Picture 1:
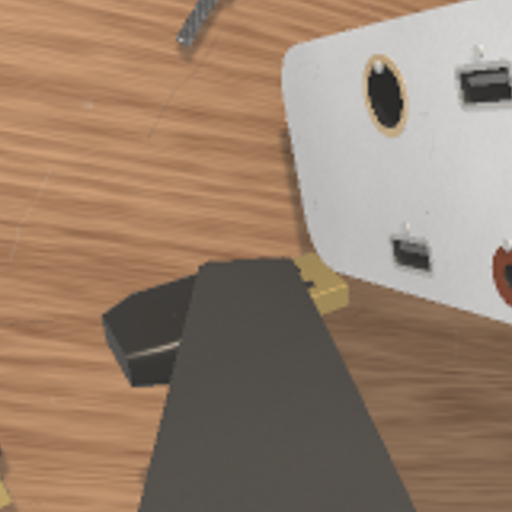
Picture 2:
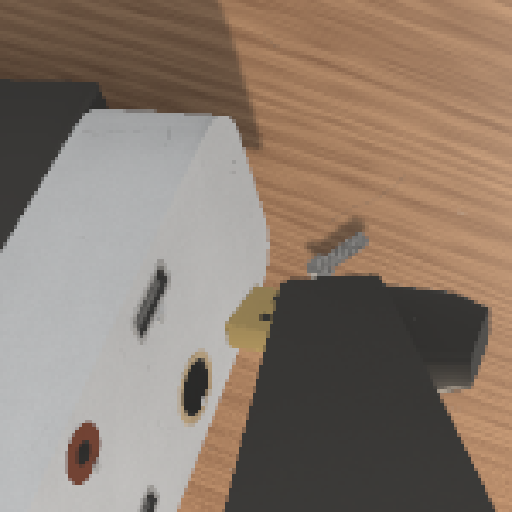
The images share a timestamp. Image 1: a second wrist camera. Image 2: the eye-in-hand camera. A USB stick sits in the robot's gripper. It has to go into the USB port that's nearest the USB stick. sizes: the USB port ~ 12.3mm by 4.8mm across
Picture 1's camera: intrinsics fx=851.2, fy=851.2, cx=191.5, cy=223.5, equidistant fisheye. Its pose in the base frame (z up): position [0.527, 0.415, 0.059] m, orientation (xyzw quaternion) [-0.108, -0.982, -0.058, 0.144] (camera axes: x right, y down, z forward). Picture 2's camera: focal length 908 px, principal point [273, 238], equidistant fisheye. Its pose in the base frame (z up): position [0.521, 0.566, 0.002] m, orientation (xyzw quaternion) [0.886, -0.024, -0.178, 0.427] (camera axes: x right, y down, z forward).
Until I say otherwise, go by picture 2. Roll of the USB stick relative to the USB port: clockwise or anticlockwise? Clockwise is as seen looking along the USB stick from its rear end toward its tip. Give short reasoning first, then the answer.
Across its tip, its midline runs from [239, 303] to [242, 326]
Matched to the USB port, that would run from [237, 307] to [244, 323]
So it's rolled about 22° clockwise
Answer: Clockwise

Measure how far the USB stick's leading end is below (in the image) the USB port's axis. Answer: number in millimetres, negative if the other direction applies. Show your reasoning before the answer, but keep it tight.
Tip at [241, 315], USB port at [151, 301]
Gap along the axis ≈ 16.5 mm
Pushed straight in, it lands at [151, 301]
Its miss has a component of 0.1 px toward the bottom of the picture
Scale that way ≈ 5.91 px/mm
Offset = 0.1 / 5.91 = 0.0 mm
Answer: 0.0

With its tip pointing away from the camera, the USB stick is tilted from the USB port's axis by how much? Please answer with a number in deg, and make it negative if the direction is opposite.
3
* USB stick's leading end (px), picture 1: [331, 278]
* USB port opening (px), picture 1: [411, 254]
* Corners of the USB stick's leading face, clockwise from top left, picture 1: [313, 251], [349, 284], [349, 306], [314, 272]
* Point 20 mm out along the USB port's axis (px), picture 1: [312, 283]
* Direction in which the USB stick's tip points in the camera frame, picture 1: [0.92, -0.27, 0.28]
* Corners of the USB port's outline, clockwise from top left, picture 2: [160, 264], [168, 281], [142, 338], [133, 322]
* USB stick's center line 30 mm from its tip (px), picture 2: [421, 339]
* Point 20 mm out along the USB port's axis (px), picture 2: [261, 318]
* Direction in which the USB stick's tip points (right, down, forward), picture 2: [-0.92, -0.09, 0.38]
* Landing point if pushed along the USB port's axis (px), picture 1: [411, 254]

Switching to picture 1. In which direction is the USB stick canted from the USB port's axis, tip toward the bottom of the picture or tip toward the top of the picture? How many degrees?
Up, 3°

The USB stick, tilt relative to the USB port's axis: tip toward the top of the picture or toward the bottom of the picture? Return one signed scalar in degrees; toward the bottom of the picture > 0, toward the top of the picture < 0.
-3
